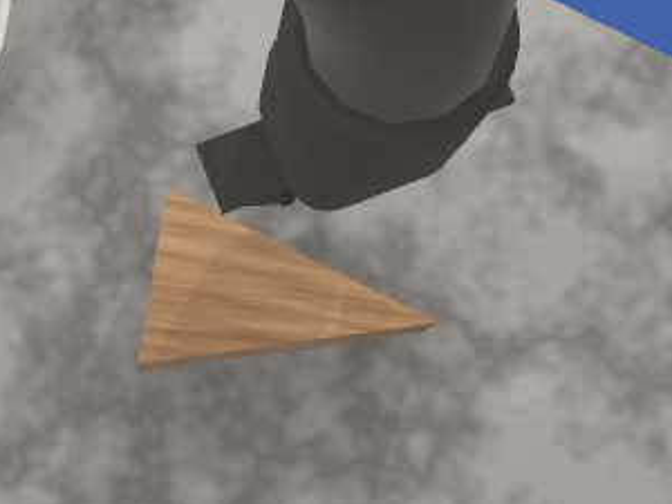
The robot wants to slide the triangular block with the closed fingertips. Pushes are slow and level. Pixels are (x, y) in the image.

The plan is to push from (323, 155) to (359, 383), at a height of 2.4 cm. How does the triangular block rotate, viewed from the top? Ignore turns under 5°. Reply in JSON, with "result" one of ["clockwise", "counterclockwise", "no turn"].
{"result": "clockwise"}
